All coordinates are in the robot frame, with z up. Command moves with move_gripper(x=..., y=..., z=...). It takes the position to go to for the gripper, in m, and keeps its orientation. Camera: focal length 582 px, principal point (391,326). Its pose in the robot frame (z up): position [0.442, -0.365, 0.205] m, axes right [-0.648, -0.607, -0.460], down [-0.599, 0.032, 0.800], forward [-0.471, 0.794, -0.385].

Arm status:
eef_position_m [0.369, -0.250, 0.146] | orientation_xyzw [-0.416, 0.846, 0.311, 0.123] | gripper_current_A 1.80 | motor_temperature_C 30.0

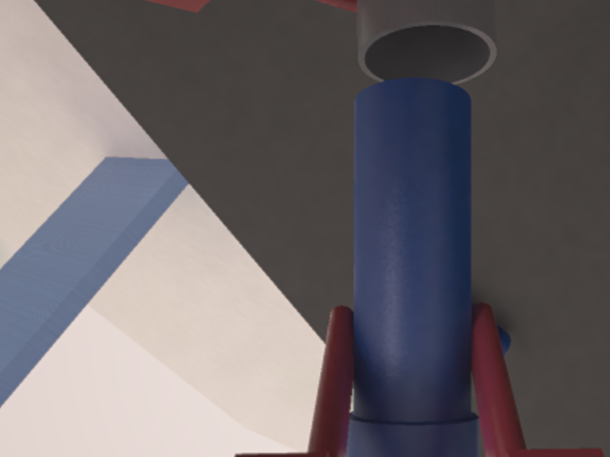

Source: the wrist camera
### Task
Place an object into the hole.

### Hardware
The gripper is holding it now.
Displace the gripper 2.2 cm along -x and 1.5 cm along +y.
move_gripper(x=0.347, y=-0.235, z=0.146)
